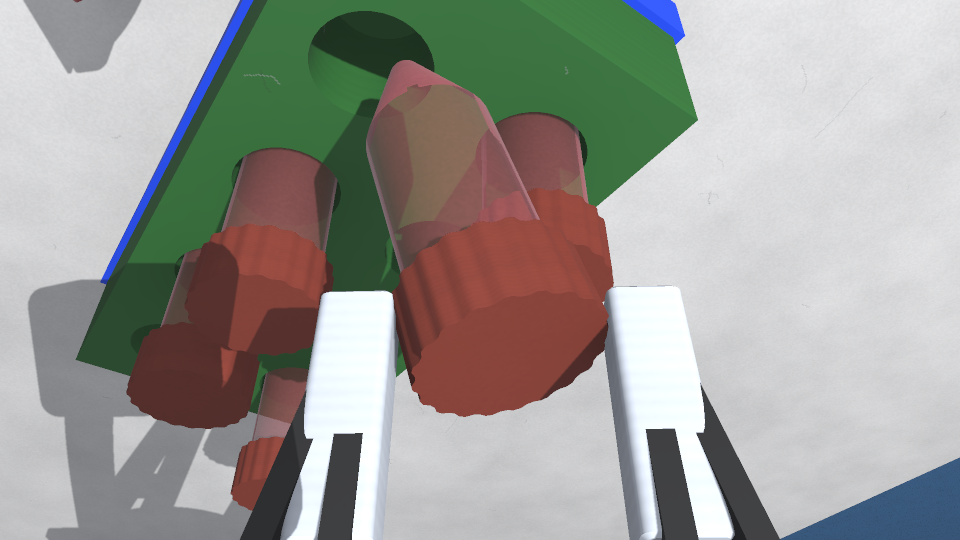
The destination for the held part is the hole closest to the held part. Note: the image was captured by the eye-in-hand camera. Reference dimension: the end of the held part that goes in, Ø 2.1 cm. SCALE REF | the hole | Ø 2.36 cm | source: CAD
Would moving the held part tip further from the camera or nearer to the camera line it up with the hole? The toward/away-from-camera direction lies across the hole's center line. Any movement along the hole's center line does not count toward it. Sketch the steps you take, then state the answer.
Tip at [405, 72], hole at [371, 67]
Gap along the axis ≈ 7.2 mm
Pushed straight in, it lands at [407, 49]
Its miss has a component of 24.2 px nearer to the camera
Scale that way ≈ 4.58 px/mm
Offset = 24.2 / 4.58 = 5.3 mm
Answer: Further

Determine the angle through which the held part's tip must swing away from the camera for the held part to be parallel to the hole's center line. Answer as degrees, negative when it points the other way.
-3

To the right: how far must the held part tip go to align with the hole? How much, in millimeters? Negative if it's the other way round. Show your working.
Tip at [405, 72], hole at [371, 67]
Gap along the axis ≈ 7.2 mm
Pushed straight in, it lands at [407, 49]
Its miss has a component of 33.1 px to the right
Scale that way ≈ 5.46 px/mm
Offset = 33.1 / 5.46 = 6.1 mm
Answer: -6.1

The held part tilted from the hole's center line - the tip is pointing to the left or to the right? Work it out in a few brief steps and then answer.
Tip at [405, 72]
50 mm back along its center line: [484, 283]
If it were straight, that would be at [382, 295]
The difference has a component of 99.1 px to the right
At about 7.39 px/mm, that's 99.1 / 7.39 = 13.4 mm
Its rear end leans asin(13.4 / 50) = 16° that way, so its tip points to the left
Answer: Left

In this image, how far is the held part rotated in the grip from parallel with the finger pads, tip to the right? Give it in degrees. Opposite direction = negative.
-16
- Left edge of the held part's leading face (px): [390, 72]
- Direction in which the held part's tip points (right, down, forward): [-0.28, -0.74, 0.62]
